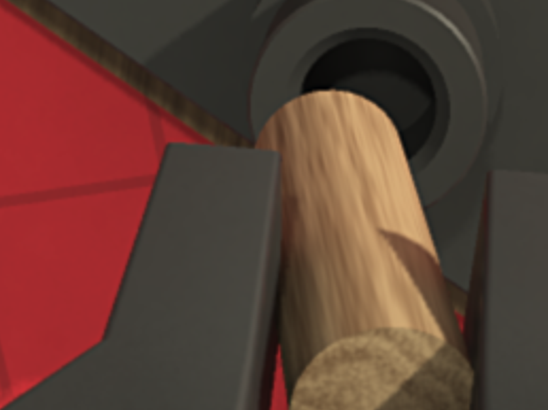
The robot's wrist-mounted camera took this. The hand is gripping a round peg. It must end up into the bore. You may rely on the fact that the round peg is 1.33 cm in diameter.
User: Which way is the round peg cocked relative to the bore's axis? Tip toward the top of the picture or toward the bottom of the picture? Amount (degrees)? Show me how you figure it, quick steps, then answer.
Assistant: Tip at (328, 160)
30 mm back along its center line: (365, 322)
If it were straight, that would be at (306, 274)
The difference has a component of 50.1 px toward the bottom of the picture
At about 12.6 px/mm, that's 50.1 / 12.6 = 4.0 mm
Its rear end leans asin(4.0 / 30) = 8° that way, so its tip points toward the top of the picture
So: Up, 8 degrees
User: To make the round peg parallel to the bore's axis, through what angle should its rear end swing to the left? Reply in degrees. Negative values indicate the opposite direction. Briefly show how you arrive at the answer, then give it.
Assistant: Tip at (328, 160)
30 mm back along its center line: (365, 322)
If it were straight, that would be at (306, 274)
The difference has a component of 57.7 px to the right
At about 13.44 px/mm, that's 57.7 / 13.44 = 4.3 mm
Its rear end leans asin(4.3 / 30) = 8° that way, so its tip points to the left
So: +8
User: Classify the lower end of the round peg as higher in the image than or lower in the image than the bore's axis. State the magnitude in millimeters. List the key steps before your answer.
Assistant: Tip at (328, 160), bore at (366, 110)
Gap along the axis ≈ 14.9 mm
Pushed straight in, it lands at (336, 117)
Its miss has a component of 7.5 px toward the bottom of the picture
Scale that way ≈ 10.09 px/mm
Offset = 7.5 / 10.09 = 0.7 mm
So: Lower, 0.7 mm
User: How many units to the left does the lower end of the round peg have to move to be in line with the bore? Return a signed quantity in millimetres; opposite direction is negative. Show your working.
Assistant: Tip at (328, 160), bore at (366, 110)
Gap along the axis ≈ 14.9 mm
Pushed straight in, it lands at (336, 117)
Its miss has a component of 30.9 px to the left
Scale that way ≈ 10.34 px/mm
Offset = 30.9 / 10.34 = 3.0 mm
So: -3.0
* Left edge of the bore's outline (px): (297, 109)
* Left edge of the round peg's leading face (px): (253, 164)
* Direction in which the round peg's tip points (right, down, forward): [-0.12, -0.49, 0.86]
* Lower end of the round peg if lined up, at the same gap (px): (361, 152)
